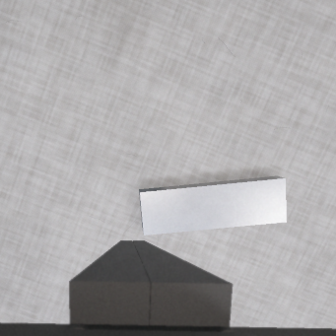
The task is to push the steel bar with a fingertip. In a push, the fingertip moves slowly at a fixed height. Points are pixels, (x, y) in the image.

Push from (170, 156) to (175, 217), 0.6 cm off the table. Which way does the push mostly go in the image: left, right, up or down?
down

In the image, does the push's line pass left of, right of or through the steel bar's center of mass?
Left of it

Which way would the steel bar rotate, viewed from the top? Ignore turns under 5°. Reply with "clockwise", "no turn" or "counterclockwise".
counterclockwise
